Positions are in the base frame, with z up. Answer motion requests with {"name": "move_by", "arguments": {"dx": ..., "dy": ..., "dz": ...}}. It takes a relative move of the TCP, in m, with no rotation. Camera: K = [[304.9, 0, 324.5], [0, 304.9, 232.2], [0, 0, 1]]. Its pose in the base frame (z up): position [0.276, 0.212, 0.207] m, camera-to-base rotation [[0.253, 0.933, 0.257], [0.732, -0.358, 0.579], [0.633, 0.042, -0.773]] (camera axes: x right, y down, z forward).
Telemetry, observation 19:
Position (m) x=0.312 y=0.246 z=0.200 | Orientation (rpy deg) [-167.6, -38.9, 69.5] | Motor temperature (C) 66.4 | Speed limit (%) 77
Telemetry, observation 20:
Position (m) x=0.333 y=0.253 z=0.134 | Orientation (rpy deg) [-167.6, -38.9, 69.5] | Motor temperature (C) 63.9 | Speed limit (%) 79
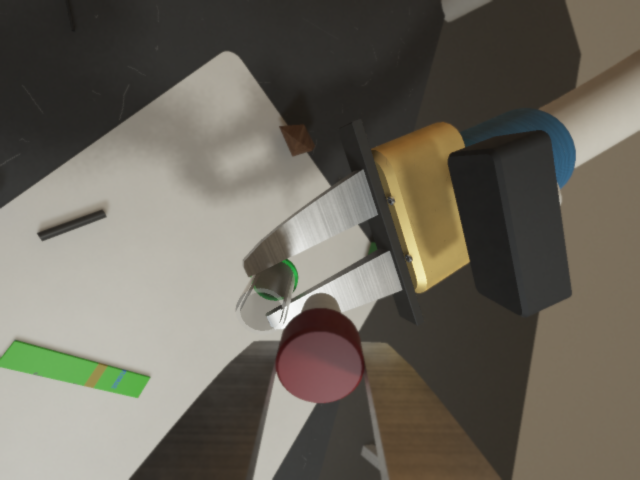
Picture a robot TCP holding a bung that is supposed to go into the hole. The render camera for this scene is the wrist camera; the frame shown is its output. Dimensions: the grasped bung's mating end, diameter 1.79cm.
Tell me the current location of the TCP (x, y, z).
x=0.333 y=0.253 z=0.134
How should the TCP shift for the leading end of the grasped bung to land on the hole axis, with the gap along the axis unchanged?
{"name": "move_by", "arguments": {"dx": 0.001, "dy": -0.020, "dz": -0.017}}
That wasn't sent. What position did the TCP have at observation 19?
x=0.312 y=0.246 z=0.200
